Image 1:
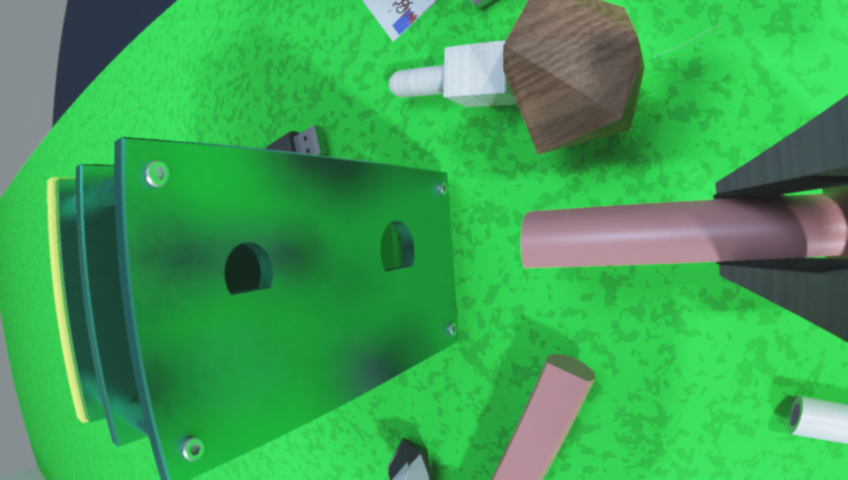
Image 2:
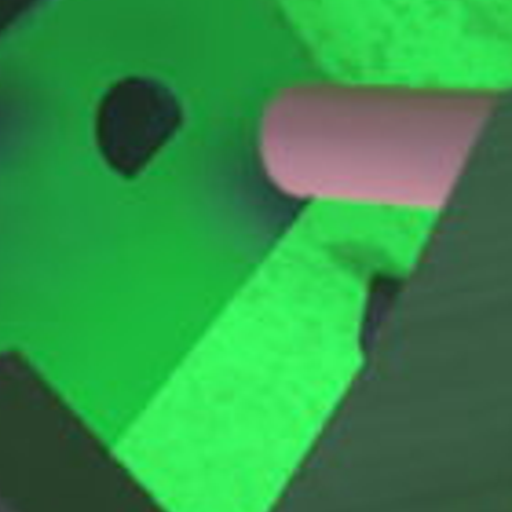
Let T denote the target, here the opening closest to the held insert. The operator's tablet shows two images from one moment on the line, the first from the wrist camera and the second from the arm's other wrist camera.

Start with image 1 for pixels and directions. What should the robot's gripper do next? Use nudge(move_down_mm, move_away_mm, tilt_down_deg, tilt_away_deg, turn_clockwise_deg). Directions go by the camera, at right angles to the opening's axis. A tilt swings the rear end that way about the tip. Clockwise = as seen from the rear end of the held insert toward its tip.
nudge(-0.1, 0.0, 0, 0, -3)
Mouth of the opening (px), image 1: [398, 251]
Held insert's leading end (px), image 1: [531, 246]
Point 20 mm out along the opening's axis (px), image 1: [471, 248]
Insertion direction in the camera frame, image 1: [-0.86, 0.05, 0.51]
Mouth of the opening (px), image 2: [141, 128]
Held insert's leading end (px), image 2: [305, 139]
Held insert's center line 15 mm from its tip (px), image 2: [388, 144]
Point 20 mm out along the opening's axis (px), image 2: [233, 134]
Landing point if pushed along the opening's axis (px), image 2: [141, 128]
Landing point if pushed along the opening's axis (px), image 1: [398, 251]
